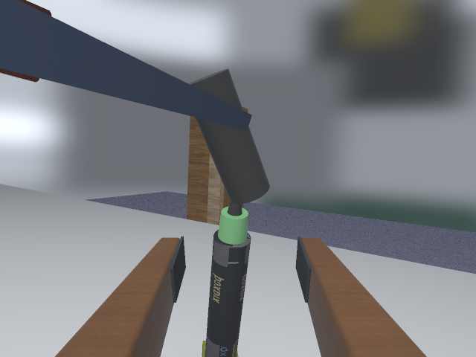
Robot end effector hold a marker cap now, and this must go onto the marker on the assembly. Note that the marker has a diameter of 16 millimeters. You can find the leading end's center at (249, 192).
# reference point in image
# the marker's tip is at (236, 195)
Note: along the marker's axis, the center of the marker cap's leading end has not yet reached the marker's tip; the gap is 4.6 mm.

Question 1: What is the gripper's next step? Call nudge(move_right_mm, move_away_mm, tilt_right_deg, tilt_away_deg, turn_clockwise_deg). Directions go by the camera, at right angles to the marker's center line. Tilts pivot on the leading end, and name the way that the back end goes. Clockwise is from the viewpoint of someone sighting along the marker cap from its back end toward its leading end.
nudge(-6.5, 3.9, 25, 4, 0)

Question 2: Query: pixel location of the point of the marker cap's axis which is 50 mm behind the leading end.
(212, 95)

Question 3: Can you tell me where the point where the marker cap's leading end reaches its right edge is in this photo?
(270, 186)

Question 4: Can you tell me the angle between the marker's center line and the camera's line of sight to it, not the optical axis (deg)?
65 degrees

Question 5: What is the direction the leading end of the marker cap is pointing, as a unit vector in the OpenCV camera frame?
[0.34, 0.86, 0.37]

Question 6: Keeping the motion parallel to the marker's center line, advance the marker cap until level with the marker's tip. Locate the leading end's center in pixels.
(248, 200)

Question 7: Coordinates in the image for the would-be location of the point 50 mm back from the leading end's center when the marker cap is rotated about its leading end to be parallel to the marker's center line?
(261, 88)
